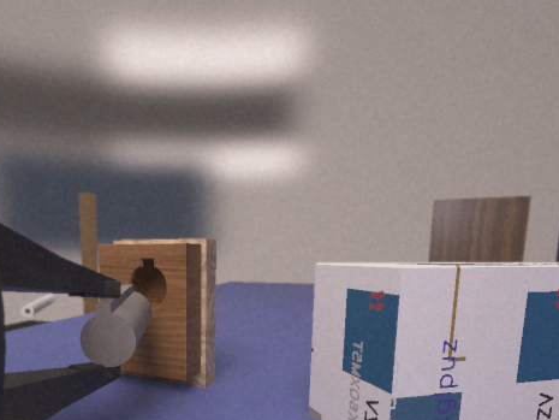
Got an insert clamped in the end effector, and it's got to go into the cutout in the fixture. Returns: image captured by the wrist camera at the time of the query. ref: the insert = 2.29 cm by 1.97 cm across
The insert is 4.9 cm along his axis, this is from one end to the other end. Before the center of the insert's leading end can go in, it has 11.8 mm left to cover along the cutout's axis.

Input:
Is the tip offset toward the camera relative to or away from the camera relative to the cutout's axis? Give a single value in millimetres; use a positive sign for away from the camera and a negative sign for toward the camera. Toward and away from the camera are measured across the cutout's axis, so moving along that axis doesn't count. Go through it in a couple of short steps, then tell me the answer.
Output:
Tip at (131, 311), cutout at (147, 287)
Gap along the axis ≈ 11.8 mm
Pushed straight in, it lands at (145, 308)
Its miss has a component of 5.7 px away from the camera
Scale that way ≈ 1.65 px/mm
Offset = 5.7 / 1.65 = 3.5 mm
Answer: +3.5
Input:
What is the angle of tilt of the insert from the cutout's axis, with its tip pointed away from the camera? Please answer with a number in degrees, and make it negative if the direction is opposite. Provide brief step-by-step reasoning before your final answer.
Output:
Tip at (131, 311)
30 mm back along its center line: (118, 327)
If it were straight, that would be at (87, 321)
The difference has a component of 24.4 px toward the camera
At about 1.9 px/mm, that's 24.4 / 1.9 = 12.8 mm
Its tail end leans asin(12.8 / 30) = 25° that way, so its tip points away from the camera
Answer: +25
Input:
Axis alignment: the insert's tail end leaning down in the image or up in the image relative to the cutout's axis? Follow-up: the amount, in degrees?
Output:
Down, 9°
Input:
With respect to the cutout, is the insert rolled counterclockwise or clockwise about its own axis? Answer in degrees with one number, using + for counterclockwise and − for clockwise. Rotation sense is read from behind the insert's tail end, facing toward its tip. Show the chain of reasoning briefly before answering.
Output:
Across its tip, its midline runs from (111, 313) to (151, 309)
Matched to the cutout, that would run from (110, 311) to (151, 311)
So it's rolled about 5° counterclockwise
Answer: +5
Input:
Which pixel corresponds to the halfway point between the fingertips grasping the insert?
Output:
(113, 329)
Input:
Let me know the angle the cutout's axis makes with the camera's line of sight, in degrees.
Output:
34°
